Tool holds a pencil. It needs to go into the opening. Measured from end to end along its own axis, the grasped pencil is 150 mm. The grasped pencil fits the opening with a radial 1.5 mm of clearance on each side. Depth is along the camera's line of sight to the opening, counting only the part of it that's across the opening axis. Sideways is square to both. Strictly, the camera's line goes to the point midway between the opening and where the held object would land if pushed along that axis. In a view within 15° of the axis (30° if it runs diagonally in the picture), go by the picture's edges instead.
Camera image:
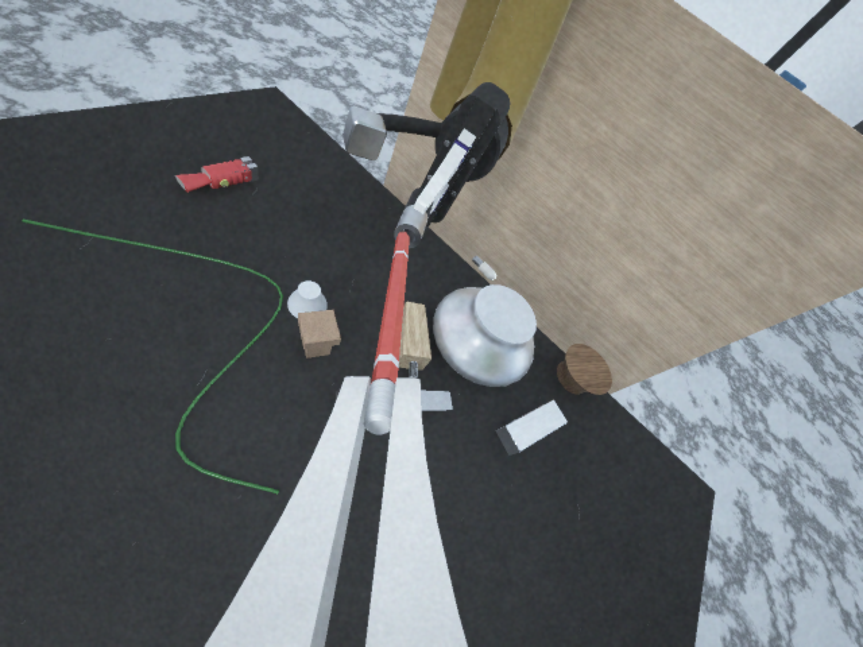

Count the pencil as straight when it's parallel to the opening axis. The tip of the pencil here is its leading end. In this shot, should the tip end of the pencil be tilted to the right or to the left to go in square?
It should be tilted to the right.
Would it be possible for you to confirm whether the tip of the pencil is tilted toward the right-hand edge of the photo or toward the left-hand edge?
It is tilted toward the left-hand edge.
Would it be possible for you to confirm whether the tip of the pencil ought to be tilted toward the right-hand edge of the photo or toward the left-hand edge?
It ought to be tilted toward the right-hand edge.
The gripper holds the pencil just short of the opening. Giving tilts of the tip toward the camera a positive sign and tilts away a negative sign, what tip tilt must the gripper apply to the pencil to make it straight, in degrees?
+15°
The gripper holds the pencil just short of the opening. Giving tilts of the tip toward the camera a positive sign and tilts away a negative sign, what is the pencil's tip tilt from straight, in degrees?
-15°
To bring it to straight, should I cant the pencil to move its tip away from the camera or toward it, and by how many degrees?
Tip toward the camera, 15°
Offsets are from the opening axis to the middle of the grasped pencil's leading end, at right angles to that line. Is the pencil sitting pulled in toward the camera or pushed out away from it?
Pulled in toward the camera, 9.4 mm.
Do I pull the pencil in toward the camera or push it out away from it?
Push it out away from the camera, 9.4 mm.
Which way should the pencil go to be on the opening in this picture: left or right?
right
